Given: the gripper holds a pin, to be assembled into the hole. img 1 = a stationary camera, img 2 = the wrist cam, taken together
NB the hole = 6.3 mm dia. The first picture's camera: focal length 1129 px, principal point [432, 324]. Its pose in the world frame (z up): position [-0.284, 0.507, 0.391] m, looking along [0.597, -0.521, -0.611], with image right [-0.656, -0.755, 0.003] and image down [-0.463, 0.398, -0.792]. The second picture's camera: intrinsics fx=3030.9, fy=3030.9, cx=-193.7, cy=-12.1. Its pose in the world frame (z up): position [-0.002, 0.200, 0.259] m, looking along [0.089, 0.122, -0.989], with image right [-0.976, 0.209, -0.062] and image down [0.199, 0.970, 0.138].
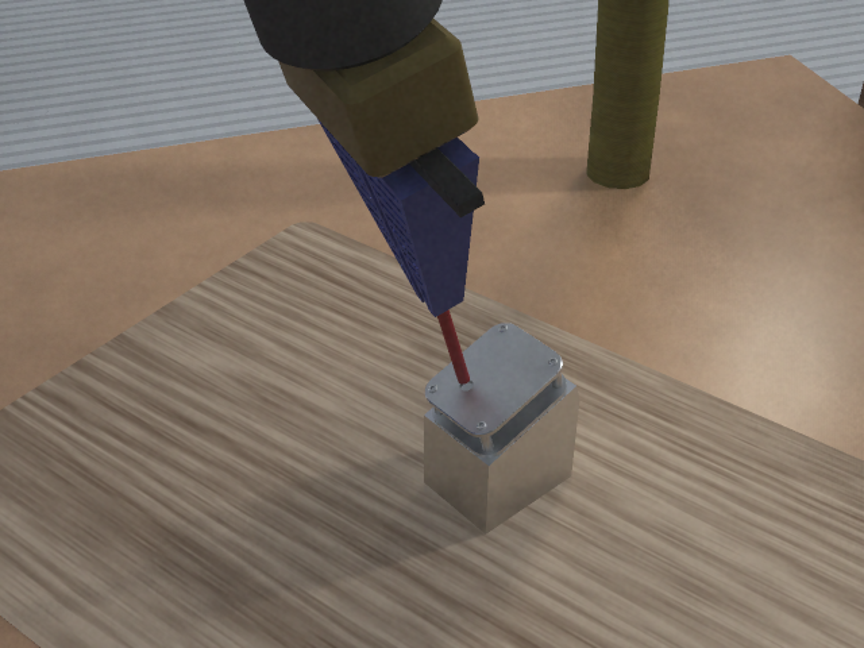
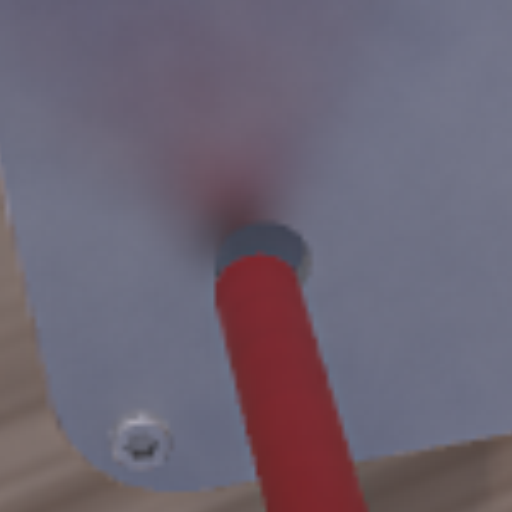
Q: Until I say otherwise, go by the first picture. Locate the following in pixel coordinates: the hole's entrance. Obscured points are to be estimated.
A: [466, 385]

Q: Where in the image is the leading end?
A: [464, 380]

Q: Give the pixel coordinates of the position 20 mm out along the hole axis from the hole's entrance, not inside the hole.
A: [457, 356]

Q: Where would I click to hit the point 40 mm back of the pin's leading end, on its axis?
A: [445, 321]

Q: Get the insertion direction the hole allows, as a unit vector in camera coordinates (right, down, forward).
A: [0.21, 0.65, 0.73]

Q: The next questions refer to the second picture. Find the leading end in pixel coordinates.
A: [256, 288]

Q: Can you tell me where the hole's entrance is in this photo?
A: [262, 264]

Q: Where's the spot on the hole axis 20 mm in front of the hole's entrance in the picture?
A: [309, 432]

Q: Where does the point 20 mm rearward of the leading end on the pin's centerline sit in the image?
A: [302, 461]

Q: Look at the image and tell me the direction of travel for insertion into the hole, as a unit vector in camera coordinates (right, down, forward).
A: [0.00, -0.41, 0.91]

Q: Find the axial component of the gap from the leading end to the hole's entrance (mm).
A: 3.0 mm

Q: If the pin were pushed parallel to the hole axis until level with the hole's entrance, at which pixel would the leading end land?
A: [249, 265]

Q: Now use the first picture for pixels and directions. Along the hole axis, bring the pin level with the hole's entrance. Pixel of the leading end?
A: [465, 384]

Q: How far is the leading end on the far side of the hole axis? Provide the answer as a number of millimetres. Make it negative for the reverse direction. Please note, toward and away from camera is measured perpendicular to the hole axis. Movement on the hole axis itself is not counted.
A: +0.8

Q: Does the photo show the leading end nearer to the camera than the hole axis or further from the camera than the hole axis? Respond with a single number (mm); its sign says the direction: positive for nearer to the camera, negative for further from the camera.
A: -0.8

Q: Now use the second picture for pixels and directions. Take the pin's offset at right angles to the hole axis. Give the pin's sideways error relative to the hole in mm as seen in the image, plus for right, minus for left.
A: -0.8 mm
